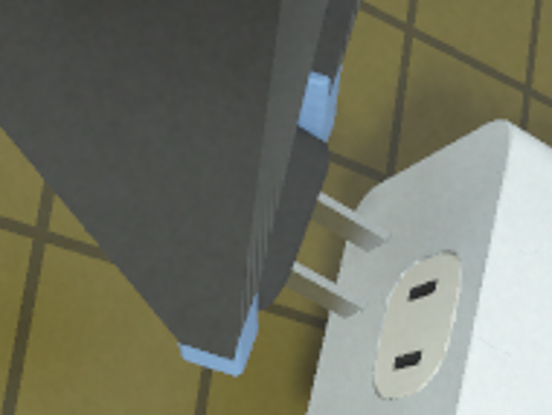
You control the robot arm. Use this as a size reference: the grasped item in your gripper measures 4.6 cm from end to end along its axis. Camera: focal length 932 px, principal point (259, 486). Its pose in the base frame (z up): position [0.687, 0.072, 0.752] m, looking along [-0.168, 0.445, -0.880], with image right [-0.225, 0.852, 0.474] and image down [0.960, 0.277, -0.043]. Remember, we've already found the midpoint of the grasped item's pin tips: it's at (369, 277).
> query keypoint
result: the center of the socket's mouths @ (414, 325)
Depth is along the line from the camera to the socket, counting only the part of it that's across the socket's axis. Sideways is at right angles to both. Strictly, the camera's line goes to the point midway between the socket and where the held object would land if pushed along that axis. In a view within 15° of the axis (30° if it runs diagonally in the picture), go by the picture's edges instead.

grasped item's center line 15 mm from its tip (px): (292, 233)
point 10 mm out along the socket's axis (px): (367, 303)
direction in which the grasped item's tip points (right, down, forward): [0.85, 0.38, 0.36]
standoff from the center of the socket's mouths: 10.8 mm
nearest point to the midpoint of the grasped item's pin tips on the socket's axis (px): (363, 302)
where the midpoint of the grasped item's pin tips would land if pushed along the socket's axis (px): (420, 301)
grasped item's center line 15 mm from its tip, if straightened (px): (293, 241)
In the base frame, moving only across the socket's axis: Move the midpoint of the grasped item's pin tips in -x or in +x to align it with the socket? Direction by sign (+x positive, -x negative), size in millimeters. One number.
4.4
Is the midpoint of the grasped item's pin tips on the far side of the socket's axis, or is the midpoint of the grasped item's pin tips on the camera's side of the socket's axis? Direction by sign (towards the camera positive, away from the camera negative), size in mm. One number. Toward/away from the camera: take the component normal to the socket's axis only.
-1.9
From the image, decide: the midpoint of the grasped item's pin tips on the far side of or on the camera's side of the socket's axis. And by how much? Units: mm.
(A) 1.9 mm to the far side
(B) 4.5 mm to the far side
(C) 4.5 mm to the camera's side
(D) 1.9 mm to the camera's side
A
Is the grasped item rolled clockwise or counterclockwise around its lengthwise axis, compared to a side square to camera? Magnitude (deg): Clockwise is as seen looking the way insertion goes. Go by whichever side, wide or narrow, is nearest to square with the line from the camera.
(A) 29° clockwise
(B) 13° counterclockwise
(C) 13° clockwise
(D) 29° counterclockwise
D
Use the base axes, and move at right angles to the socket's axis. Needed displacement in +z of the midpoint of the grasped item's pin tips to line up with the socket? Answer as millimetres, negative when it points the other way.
0.0
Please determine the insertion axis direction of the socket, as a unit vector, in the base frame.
[0.00, 1.00, 0.00]
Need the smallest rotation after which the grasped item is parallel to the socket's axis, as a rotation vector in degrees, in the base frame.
[-4, 0, 7]
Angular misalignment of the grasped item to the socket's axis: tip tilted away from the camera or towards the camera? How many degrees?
towards, 7°
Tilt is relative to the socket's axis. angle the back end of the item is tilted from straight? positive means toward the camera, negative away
-7°
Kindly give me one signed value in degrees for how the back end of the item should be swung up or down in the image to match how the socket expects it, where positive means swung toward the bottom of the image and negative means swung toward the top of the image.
+4°
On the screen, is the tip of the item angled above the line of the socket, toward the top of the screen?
No
